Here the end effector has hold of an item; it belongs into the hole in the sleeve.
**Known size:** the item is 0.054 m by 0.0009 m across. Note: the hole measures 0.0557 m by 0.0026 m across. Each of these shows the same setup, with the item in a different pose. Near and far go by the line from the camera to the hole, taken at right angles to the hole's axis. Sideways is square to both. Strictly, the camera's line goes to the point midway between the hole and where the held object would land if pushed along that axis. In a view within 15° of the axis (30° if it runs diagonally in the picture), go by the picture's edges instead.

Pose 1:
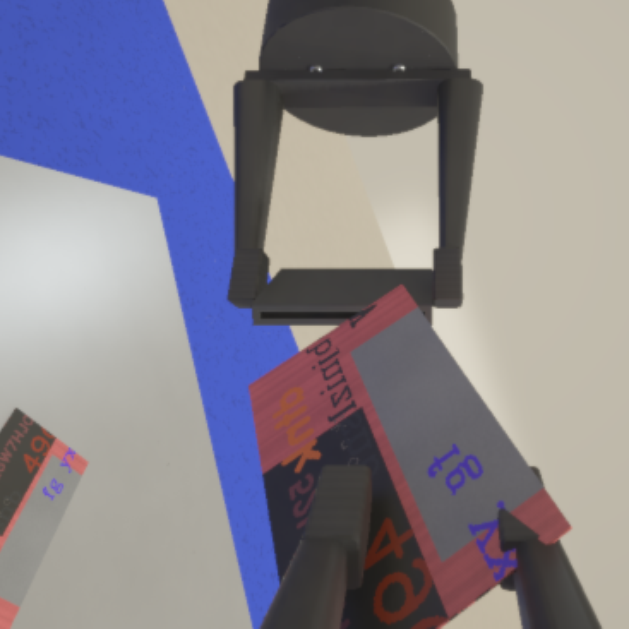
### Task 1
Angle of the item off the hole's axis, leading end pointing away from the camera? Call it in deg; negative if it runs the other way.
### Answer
-1.4
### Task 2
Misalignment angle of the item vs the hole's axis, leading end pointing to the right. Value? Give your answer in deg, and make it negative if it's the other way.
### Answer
-25.0
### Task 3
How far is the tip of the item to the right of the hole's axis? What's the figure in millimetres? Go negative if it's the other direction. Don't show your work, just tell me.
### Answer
-2
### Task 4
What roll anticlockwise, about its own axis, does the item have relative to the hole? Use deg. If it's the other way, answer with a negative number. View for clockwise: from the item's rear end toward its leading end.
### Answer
27.8
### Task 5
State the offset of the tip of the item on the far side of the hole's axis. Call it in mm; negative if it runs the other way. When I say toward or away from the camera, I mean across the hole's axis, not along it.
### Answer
-1
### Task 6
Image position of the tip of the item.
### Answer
(327, 334)

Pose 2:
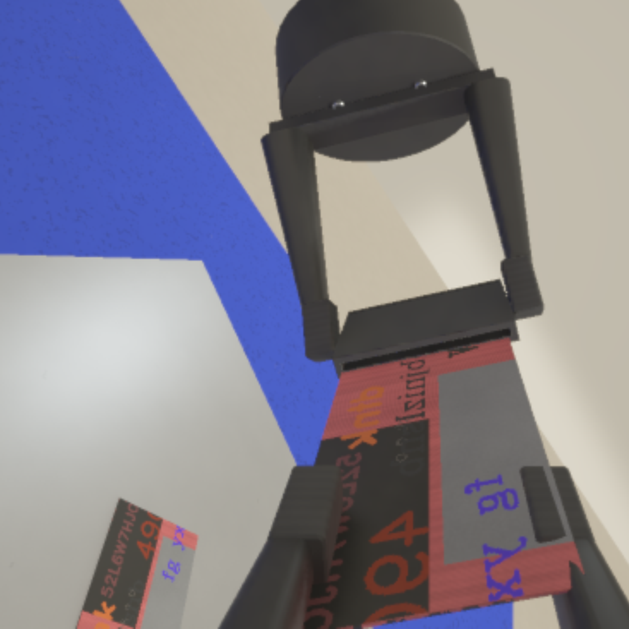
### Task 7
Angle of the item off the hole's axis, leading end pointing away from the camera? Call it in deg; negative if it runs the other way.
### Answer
-0.2
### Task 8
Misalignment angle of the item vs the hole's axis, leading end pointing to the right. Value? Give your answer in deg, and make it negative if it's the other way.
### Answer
0.0
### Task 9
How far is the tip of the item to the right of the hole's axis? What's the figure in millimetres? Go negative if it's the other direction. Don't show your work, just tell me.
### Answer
0
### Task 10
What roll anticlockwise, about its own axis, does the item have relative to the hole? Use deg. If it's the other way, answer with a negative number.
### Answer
0.0
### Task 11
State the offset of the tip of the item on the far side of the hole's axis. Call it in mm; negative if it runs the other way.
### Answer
0
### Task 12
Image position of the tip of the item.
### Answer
(424, 356)

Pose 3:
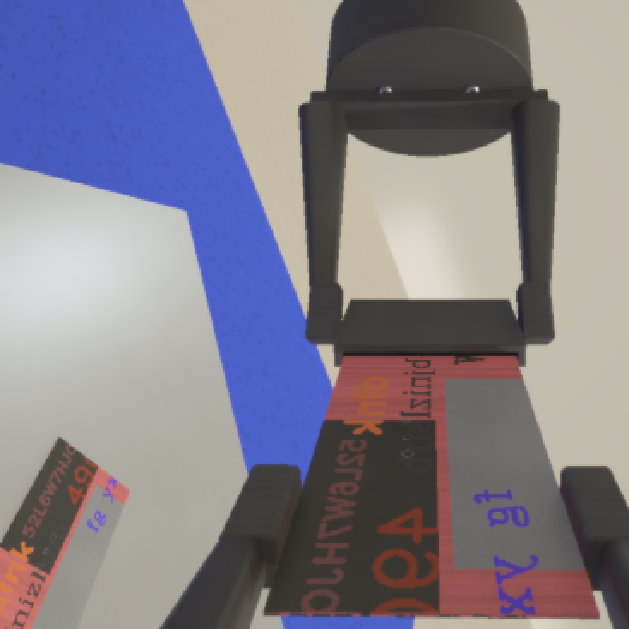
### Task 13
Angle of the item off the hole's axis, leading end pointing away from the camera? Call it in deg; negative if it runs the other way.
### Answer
0.0
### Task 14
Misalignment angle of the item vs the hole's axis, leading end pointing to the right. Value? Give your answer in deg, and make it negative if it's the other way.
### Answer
0.0
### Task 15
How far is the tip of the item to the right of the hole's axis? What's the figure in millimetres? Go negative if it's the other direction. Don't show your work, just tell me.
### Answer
0
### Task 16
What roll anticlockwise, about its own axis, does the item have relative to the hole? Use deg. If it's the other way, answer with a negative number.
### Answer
0.0
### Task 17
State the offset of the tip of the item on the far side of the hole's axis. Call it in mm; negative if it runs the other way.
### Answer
0
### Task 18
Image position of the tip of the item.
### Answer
(429, 357)

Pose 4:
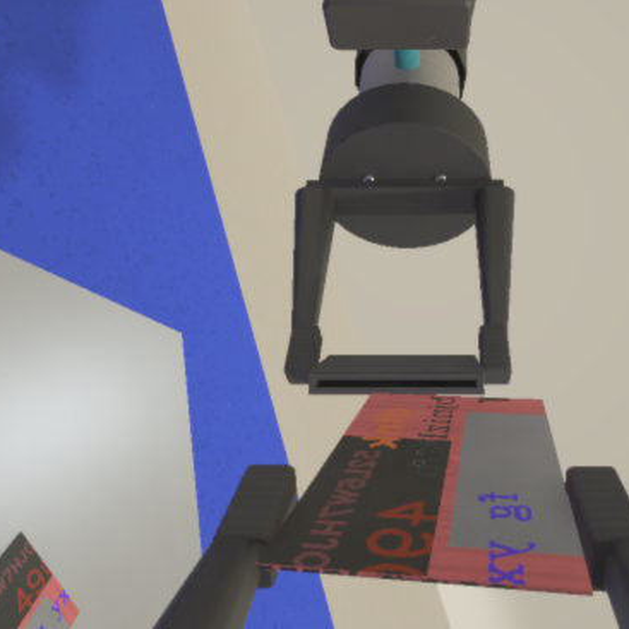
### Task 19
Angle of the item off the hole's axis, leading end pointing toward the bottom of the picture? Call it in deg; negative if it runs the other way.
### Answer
-6.0
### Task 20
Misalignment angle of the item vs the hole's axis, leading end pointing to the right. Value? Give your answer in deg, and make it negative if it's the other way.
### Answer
6.7
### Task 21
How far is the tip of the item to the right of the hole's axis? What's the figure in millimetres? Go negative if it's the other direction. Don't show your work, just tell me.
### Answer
20
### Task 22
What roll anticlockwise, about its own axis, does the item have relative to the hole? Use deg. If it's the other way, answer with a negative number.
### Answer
0.0
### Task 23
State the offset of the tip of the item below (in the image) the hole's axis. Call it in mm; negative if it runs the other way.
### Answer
1
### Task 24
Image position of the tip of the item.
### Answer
(455, 397)

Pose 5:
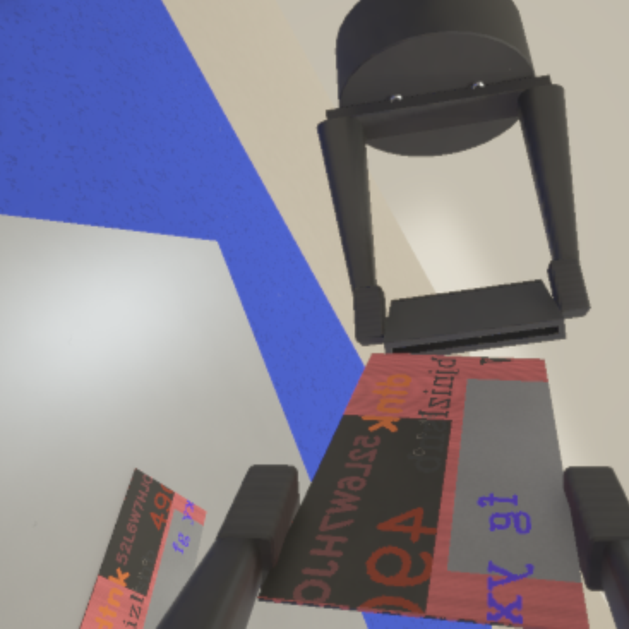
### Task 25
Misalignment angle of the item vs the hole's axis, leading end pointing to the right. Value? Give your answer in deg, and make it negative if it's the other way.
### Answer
7.1
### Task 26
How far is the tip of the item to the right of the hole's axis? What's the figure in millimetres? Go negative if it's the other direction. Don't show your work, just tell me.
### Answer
-7
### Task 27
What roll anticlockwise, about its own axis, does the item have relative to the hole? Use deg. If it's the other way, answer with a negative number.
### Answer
-6.7
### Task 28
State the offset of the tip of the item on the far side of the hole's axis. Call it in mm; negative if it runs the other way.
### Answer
-1
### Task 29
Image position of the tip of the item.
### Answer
(456, 356)

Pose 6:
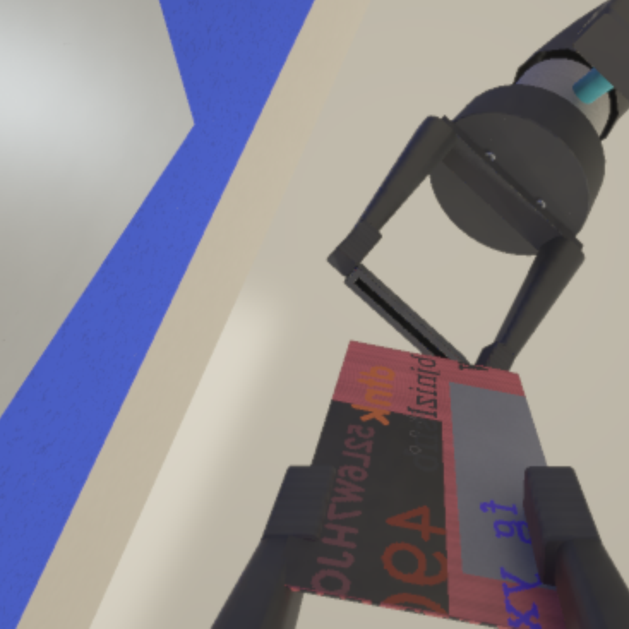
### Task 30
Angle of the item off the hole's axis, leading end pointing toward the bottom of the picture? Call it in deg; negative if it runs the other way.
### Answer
-14.5
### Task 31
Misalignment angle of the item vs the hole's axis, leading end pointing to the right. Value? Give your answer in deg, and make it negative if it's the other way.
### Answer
6.8
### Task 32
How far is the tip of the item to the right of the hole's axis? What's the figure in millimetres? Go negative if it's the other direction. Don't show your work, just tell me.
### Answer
4
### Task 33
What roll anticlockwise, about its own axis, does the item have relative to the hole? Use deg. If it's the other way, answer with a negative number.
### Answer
31.2
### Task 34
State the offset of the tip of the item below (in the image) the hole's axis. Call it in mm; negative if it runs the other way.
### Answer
4
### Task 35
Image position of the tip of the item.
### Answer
(434, 357)

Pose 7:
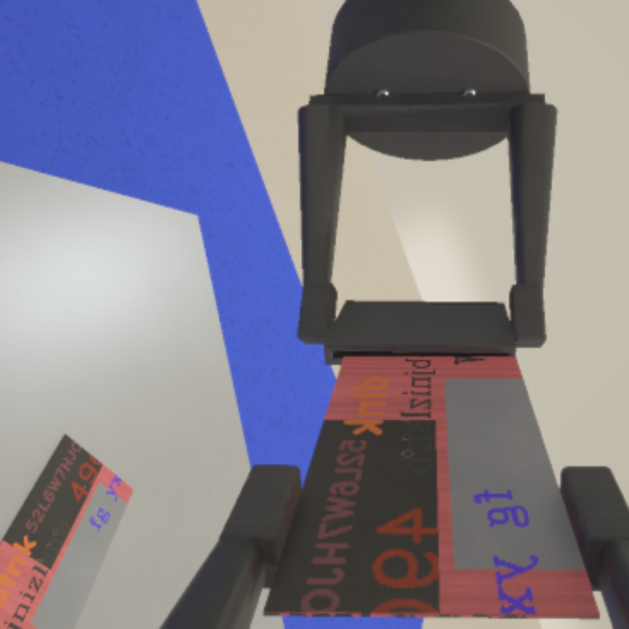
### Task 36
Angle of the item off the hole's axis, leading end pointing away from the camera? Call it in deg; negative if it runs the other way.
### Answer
-0.9
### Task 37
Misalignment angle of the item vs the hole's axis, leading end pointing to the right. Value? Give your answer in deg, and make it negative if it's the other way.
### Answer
-2.0
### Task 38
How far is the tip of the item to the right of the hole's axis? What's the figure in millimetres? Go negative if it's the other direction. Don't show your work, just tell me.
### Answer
3
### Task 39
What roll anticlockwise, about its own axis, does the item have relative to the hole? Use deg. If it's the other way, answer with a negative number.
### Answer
0.0
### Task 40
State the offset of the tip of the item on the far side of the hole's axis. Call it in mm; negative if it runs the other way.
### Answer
0
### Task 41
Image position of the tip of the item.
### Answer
(429, 357)
